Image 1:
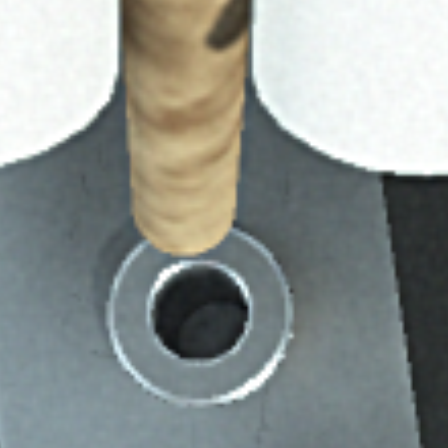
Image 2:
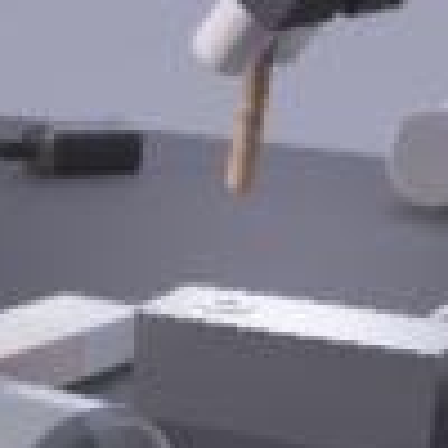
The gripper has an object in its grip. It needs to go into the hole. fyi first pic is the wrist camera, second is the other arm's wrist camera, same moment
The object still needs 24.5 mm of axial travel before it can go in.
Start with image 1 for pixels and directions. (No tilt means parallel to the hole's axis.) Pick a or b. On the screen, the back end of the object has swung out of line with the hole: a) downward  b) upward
b

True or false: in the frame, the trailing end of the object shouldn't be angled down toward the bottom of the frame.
False

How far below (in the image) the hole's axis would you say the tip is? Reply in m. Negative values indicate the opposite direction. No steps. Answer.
-0.003

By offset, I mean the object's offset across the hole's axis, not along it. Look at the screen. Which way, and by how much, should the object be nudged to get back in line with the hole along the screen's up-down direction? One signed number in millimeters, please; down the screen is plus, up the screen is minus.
+3 mm

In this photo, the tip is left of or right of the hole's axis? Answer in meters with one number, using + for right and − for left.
0.001

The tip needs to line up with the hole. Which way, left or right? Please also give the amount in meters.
Left, 0.001 m

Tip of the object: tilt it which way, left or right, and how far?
5° to the right
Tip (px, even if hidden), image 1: x=183, y=210
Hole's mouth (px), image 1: x=199, y=312
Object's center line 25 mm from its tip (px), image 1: x=185, y=23
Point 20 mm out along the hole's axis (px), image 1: x=172, y=270
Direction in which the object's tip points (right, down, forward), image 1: [0.00, 0.33, 0.94]
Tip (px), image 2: x=240, y=189
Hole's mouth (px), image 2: x=226, y=301
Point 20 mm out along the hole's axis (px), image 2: x=230, y=208
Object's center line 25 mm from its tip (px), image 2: x=257, y=72
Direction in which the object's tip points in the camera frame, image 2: [-0.14, 0.88, 0.46]
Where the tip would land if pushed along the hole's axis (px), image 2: x=234, y=304
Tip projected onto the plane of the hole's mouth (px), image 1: x=214, y=272
